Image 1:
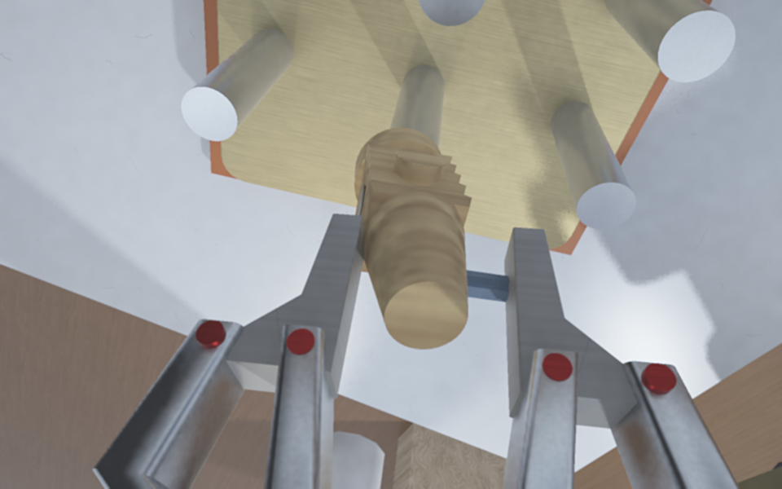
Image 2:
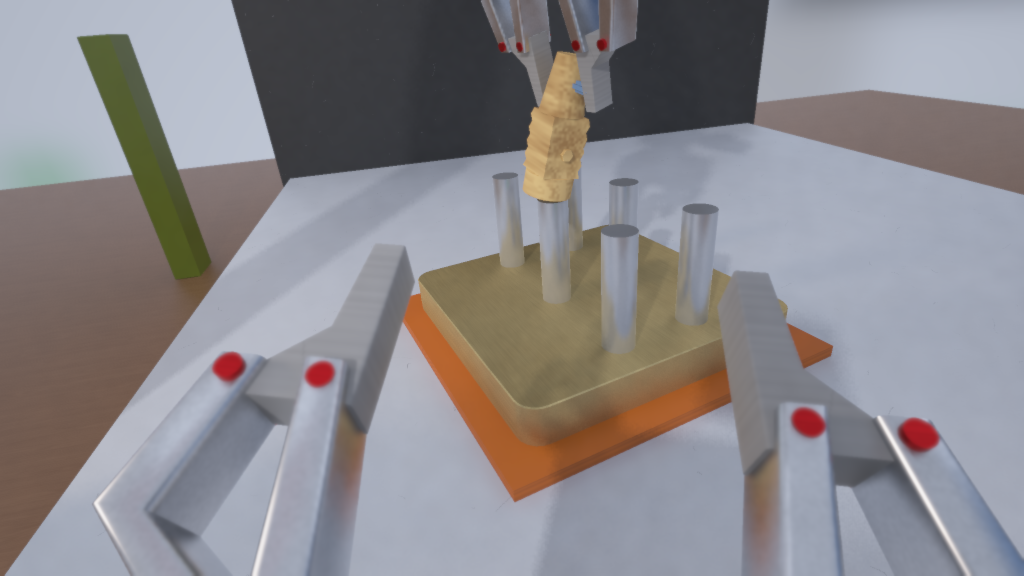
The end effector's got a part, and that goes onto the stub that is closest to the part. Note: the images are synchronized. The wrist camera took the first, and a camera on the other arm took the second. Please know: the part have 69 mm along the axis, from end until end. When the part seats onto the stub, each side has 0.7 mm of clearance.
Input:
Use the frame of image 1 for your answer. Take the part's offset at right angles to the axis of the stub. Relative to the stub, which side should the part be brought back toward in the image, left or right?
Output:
Right
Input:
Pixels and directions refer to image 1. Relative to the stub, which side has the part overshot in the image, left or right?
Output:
Left
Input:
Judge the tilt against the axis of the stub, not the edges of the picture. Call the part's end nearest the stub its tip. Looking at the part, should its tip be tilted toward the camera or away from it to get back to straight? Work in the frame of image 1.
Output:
toward
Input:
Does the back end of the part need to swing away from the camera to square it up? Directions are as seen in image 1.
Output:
Yes
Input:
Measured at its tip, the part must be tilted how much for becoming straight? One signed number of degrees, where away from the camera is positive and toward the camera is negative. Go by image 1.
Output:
-10.4°
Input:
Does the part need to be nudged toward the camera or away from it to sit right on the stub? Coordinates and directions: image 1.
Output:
Toward it
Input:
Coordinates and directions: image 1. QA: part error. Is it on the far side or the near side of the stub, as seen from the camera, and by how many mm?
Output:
Far side, 2.2 mm
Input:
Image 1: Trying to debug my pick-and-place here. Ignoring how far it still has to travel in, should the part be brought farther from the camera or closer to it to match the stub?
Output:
Closer
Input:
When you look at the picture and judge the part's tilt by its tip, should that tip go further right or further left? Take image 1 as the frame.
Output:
The tip should go further right.
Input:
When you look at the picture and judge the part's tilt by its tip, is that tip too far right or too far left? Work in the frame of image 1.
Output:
The tip is too far left.
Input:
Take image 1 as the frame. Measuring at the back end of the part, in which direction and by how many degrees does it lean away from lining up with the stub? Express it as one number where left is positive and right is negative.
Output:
-8.1°
